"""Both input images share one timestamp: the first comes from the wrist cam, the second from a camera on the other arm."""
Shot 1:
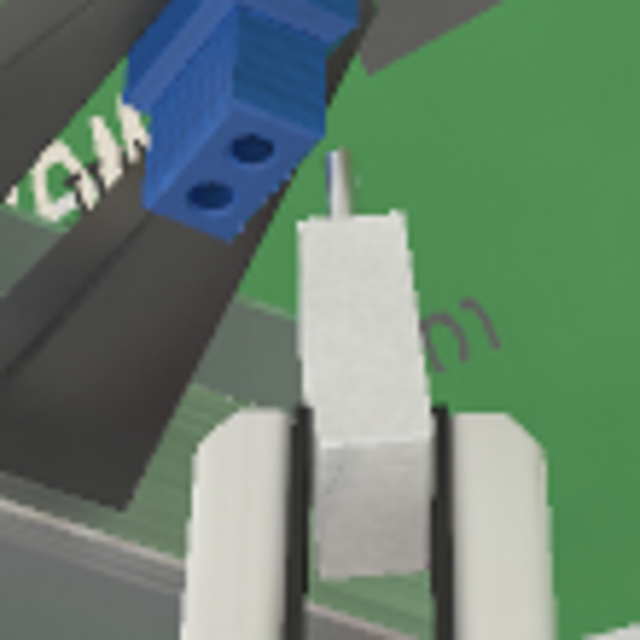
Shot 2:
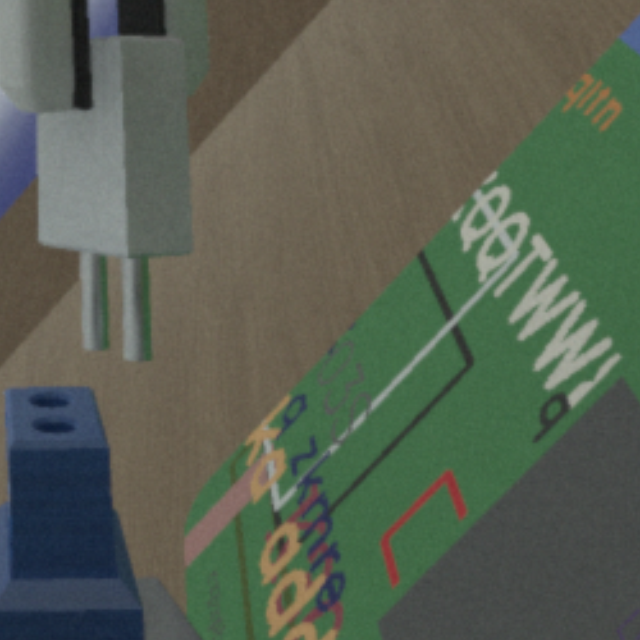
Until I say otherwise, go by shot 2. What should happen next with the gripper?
Swing the grasped connector's tail end 6.3° to the near side, pivoting on its tip. Twist it 31.7° clockwise, as seen from its tail end. Move the grasped connector 4.8 mm left and 5.2 mm to the near side. Then push it straight in.
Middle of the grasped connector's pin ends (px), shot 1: (340,191)
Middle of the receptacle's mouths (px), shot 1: (231,176)
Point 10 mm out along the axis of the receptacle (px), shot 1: (223,308)
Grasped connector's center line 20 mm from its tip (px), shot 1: (370,463)
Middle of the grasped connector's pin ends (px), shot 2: (116,353)
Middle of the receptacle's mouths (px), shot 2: (53,411)
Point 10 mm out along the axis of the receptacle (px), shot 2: (46,264)
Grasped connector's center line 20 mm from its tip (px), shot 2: (108,78)
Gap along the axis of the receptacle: 2.4 mm
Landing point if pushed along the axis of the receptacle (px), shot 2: (118,388)
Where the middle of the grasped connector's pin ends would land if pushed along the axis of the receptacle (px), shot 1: (340,160)

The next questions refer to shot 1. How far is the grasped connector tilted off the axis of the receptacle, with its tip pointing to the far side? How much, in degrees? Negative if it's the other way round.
4.5

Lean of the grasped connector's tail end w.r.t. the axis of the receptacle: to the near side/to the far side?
Near side
